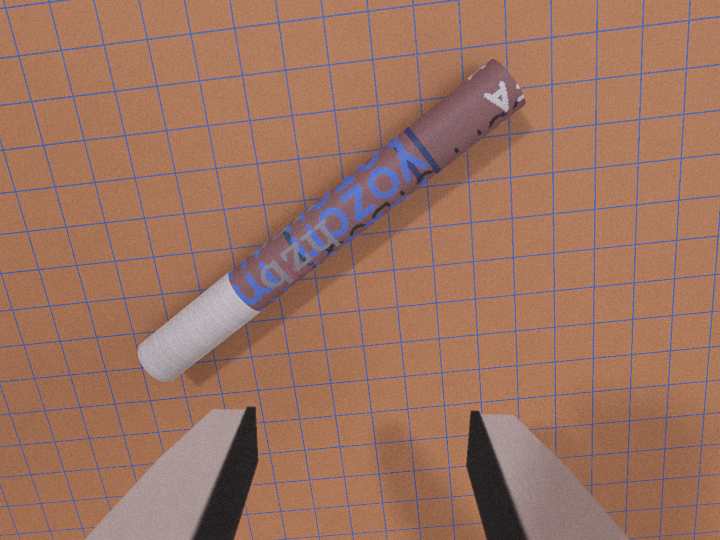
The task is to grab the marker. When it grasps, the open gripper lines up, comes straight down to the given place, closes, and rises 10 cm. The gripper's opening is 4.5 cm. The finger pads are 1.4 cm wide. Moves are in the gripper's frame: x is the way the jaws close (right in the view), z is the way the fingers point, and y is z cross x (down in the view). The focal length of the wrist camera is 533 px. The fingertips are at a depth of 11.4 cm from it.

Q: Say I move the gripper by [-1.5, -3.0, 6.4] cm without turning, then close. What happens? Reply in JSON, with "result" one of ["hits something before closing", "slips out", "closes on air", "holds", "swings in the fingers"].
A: {"result": "holds"}

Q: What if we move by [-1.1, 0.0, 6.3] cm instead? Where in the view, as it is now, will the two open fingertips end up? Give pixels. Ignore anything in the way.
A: [263, 321] and [401, 324]

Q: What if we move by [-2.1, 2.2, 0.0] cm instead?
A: [170, 515] and [369, 520]

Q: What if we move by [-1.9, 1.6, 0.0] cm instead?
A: [176, 493] and [377, 498]

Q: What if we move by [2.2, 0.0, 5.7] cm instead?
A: [361, 330] and [503, 332]

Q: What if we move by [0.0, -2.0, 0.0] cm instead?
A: [253, 349] and [474, 353]

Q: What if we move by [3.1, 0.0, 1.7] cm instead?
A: [397, 396] and [582, 399]

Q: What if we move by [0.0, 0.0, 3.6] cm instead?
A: [283, 358] and [444, 361]

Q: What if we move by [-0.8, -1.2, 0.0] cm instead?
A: [217, 382] and [434, 386]
